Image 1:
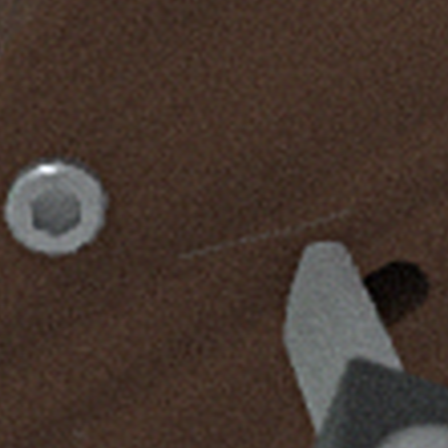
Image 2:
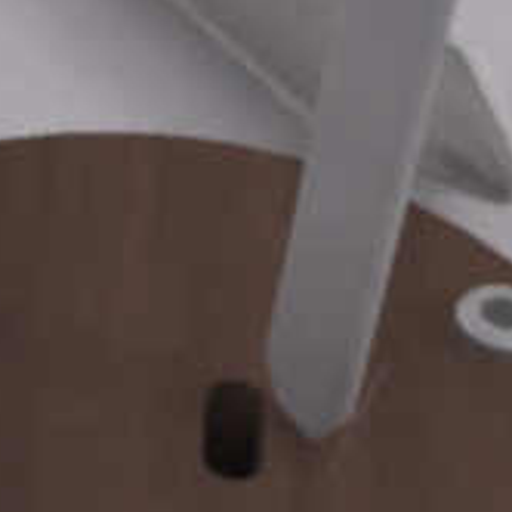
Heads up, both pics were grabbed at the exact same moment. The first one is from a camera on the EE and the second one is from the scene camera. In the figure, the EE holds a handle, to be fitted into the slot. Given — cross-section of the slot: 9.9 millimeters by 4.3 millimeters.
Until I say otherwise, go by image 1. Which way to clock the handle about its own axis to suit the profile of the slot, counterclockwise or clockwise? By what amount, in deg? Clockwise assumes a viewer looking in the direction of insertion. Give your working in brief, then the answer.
Across its leading end, its midline runs from [296, 273] to [318, 278]
Matched to the slot, that would run from [301, 267] to [313, 284]
So it's rolled about 39° counterclockwise
Answer: clockwise, 39°
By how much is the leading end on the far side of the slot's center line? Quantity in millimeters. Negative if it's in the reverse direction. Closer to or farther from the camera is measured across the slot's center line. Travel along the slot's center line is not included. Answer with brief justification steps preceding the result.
Image 1: leading end at [307, 276], slot at [365, 309]
Image 2: leading end at [301, 414], slot at [234, 429]
Let g be the gap along the axis, d the offset away from image 1's camera, and s the offset to the right in image 1
s ≈ -3.5 mm
In image 1 it looks -3.1 mm out along the axis: 0.44 g + 0.9 d + 0.02 s = -3.1
In image 2 it looks 1.9 mm out along the axis: 0.7 g + 0.21 d - 0.68 s = 1.9
Solving: g = 0.4 mm, d = -3.6 mm
Answer: -3.6
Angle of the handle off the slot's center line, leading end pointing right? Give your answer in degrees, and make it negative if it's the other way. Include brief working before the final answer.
Leading end at [307, 276]
10 mm back along its center line: [330, 332]
If it were straight, that would be at [317, 340]
The difference has a component of 14.4 px right
At about 15.48 px/mm, that's 14.4 / 15.48 = 0.9 mm
Its back end leans asin(0.9 / 10) = 5° that way, so its leading end points left
Answer: -5
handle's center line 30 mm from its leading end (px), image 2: [369, 120]
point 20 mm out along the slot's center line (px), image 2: [273, 220]
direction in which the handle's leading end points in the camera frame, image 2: [0.02, 0.65, 0.76]
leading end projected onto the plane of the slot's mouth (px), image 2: [300, 417]
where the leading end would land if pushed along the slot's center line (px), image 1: [307, 273]
